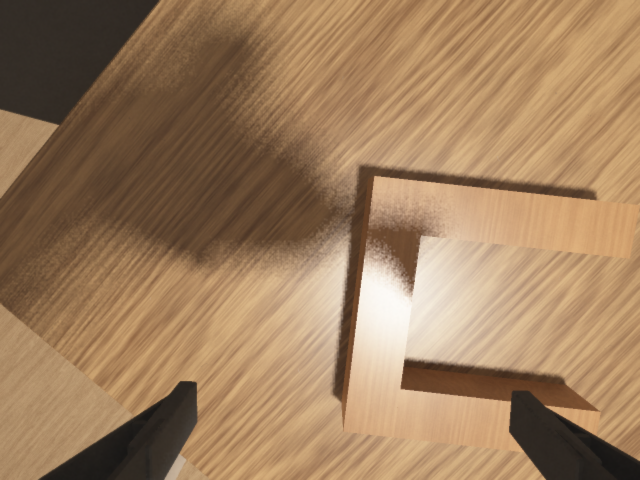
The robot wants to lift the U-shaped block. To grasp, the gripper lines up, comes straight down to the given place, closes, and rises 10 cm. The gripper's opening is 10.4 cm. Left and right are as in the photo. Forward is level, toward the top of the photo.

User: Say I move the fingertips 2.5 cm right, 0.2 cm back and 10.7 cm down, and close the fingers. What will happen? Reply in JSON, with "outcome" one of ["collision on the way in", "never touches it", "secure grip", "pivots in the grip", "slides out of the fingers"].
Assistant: {"outcome": "secure grip"}

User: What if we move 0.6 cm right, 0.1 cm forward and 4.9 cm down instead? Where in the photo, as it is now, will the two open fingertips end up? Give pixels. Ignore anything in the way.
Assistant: (243, 346) and (474, 352)

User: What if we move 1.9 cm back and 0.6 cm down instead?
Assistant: (204, 446) and (499, 455)
